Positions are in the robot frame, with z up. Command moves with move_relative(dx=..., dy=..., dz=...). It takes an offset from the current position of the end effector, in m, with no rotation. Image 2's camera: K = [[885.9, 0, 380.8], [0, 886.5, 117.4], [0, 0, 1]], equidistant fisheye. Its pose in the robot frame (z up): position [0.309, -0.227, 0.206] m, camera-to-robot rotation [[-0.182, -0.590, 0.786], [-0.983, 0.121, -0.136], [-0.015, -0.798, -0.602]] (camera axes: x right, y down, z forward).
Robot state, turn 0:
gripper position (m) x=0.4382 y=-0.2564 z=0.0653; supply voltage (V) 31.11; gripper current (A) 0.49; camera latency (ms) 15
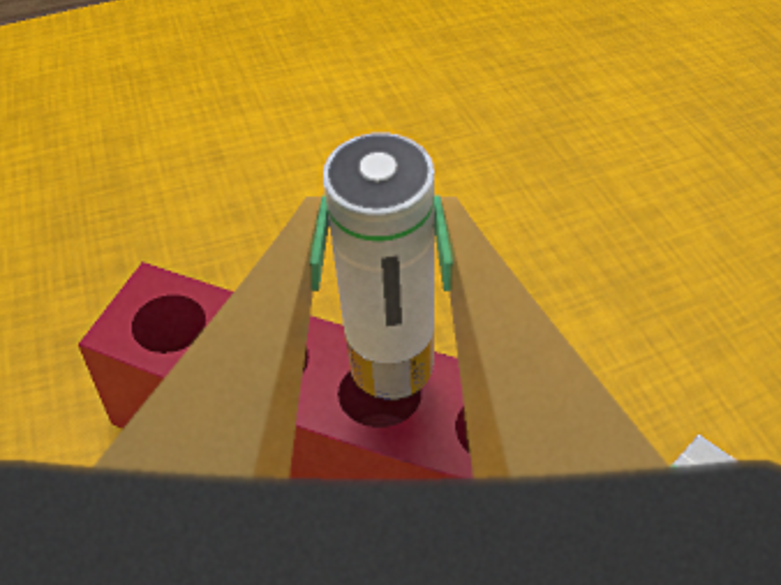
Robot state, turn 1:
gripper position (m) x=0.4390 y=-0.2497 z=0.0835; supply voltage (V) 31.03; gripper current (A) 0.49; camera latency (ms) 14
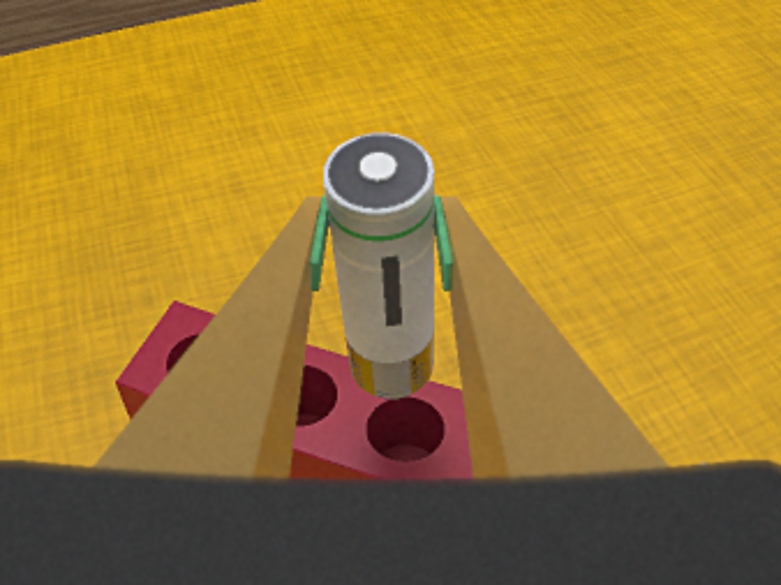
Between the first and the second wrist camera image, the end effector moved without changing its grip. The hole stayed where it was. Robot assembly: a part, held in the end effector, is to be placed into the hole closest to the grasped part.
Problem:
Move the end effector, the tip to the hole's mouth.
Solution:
move_relative(dx=-0.0003, dy=-0.0035, dz=-0.0310)
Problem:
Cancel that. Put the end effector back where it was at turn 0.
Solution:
move_relative(dx=-0.0008, dy=-0.0067, dz=-0.0182)
